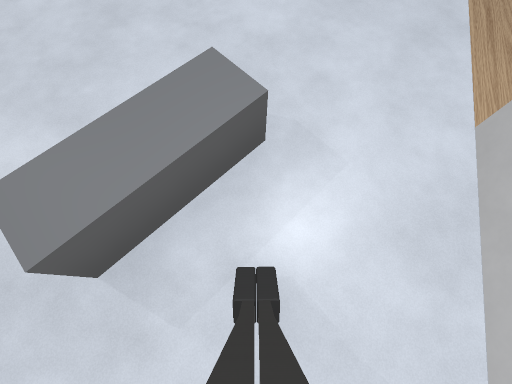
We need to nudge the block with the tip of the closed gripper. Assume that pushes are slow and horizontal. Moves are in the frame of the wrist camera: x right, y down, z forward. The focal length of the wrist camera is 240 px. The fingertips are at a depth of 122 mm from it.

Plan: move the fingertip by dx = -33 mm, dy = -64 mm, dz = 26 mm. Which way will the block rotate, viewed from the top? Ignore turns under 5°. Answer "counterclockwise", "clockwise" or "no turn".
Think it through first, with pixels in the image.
The push goes from (255, 277) to (203, 158).
In the image, it goes mostly up.
The center of mass is at (155, 160). Projected to the push's height, it's at (166, 174).
The push's line passes right of the center of mass.
Pushing up, right of the center of mass, turns it counterclockwise.
Answer: counterclockwise

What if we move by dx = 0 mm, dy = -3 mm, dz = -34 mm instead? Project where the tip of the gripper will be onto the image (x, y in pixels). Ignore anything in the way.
(255, 302)

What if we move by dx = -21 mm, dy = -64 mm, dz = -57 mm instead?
(179, 114)

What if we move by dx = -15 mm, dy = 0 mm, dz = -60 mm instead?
(199, 359)
